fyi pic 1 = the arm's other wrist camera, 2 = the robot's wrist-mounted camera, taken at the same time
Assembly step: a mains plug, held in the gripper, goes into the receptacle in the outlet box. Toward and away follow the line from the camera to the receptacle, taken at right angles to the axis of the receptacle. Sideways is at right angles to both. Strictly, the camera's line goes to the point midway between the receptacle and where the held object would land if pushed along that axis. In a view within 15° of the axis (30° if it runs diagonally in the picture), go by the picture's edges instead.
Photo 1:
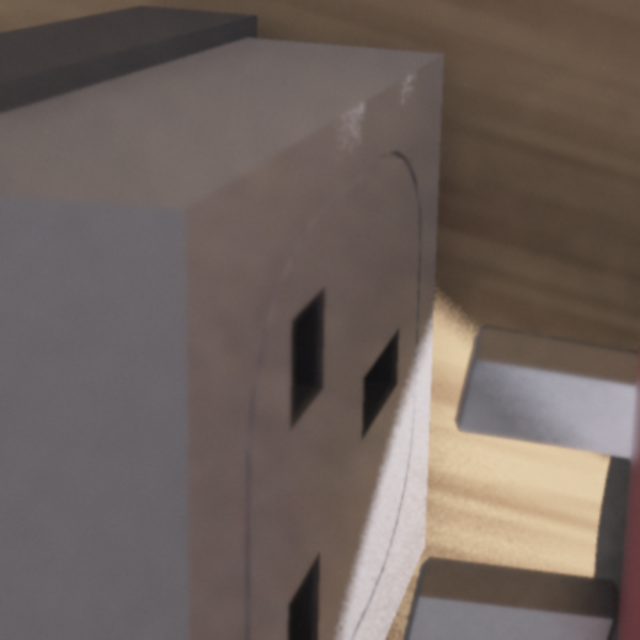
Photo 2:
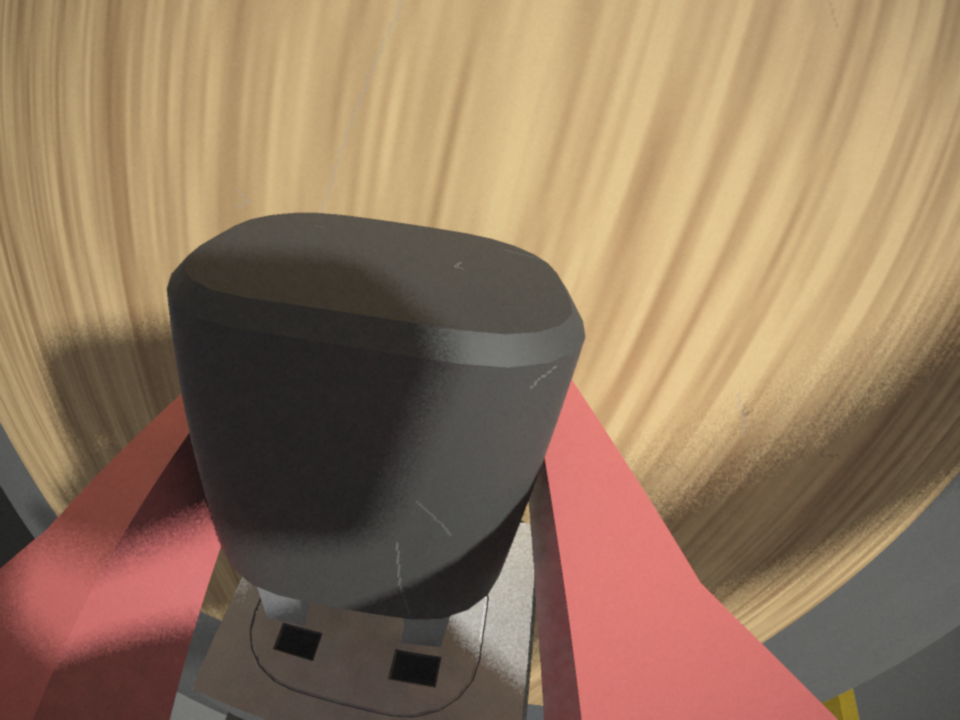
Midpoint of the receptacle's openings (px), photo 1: (351, 425)
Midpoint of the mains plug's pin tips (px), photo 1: (457, 416)
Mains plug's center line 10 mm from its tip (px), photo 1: (571, 434)
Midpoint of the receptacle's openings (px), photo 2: (367, 610)
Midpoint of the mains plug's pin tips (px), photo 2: (362, 579)
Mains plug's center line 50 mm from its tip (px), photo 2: (376, 317)
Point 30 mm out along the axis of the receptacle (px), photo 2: (328, 518)
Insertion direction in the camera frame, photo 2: [0.00, 0.83, 0.56]
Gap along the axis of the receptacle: 8.1 mm
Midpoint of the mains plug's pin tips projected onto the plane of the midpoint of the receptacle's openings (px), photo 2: (370, 599)
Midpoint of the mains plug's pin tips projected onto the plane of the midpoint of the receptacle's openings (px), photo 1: (362, 410)
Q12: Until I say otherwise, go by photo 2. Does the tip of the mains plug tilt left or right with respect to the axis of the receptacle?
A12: Left
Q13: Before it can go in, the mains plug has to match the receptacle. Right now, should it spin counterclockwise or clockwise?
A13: clockwise
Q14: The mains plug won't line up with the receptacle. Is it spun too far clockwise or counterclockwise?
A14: It's spun 7° too far counterclockwise.
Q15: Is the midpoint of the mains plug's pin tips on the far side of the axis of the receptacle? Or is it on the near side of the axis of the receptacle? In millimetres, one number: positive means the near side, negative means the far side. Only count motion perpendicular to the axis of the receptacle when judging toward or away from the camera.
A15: -2.0
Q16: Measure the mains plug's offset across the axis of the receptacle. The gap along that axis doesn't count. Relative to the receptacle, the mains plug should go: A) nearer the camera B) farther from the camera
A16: A
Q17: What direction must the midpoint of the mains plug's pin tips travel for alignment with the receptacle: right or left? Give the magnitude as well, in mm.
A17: Left, 1.5 mm
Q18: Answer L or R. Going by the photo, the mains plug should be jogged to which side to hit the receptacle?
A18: L
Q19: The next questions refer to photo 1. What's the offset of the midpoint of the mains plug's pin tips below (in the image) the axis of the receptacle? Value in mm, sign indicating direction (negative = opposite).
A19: -1.2
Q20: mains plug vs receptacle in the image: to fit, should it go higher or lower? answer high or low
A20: low
